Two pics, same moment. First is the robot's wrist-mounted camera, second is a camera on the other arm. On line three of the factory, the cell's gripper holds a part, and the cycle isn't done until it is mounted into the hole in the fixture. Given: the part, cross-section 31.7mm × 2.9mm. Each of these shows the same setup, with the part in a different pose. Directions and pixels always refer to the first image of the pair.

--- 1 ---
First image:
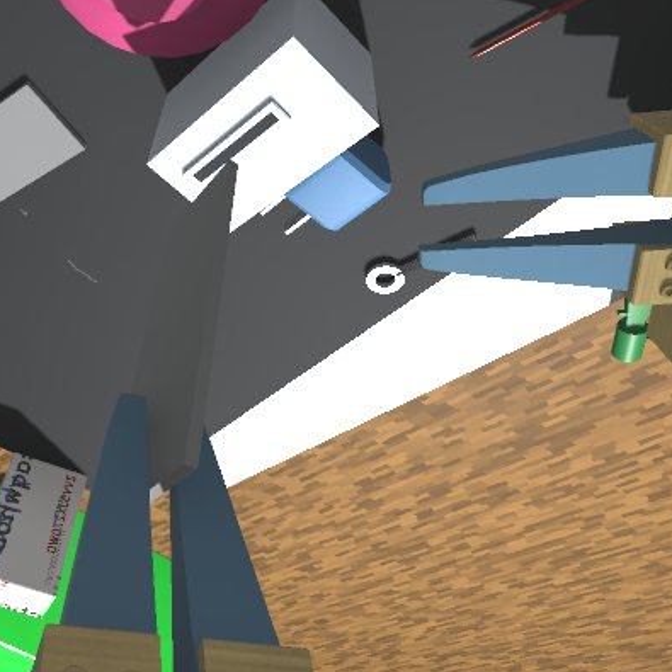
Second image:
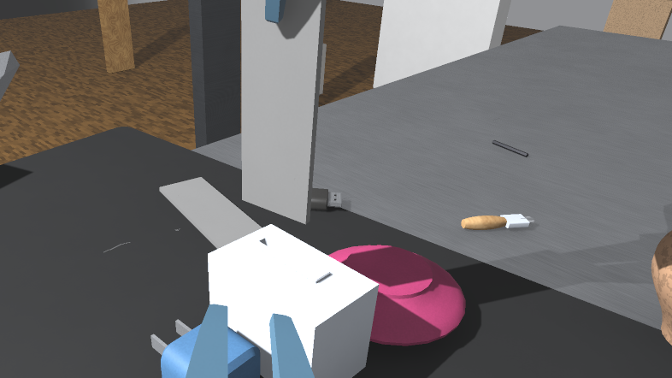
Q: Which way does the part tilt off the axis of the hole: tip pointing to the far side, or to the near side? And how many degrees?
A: 0 deg
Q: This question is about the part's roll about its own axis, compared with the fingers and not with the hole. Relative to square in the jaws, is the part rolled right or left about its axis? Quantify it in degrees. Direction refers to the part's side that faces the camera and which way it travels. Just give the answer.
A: right, 17 deg
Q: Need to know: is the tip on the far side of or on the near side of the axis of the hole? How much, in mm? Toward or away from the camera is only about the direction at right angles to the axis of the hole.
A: far side, 7.6 mm
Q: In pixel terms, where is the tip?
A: [201, 198]

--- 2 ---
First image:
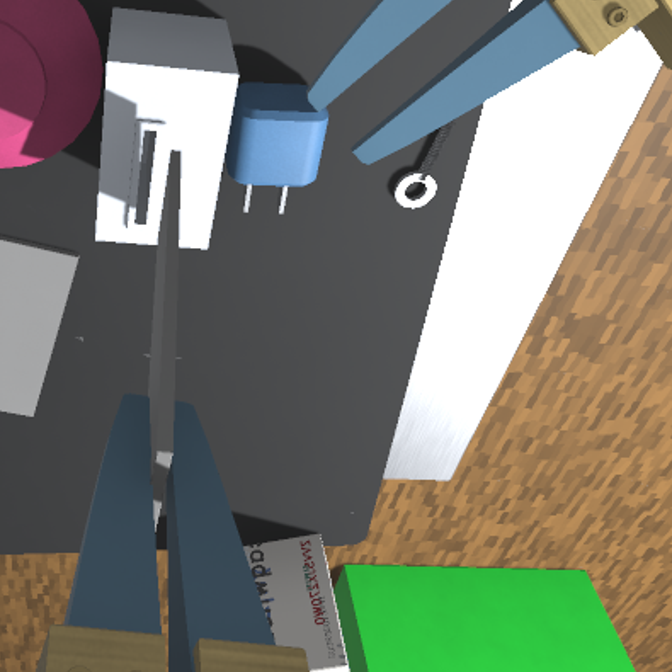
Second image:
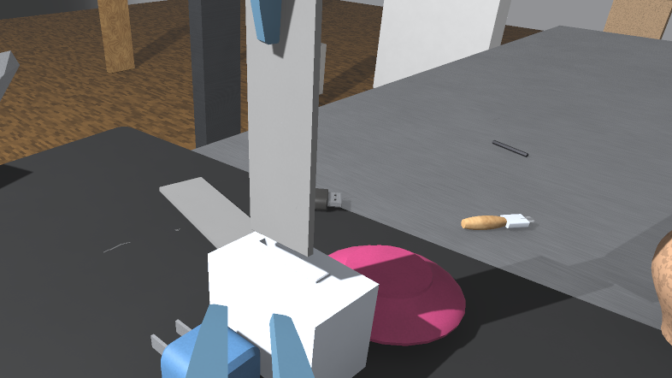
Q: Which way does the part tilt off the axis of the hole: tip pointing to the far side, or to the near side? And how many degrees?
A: near side, 5 deg
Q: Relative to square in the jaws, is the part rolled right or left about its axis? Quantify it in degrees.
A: left, 8 deg
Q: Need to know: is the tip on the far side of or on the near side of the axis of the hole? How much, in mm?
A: near side, 0.5 mm
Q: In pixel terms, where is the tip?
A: [169, 196]
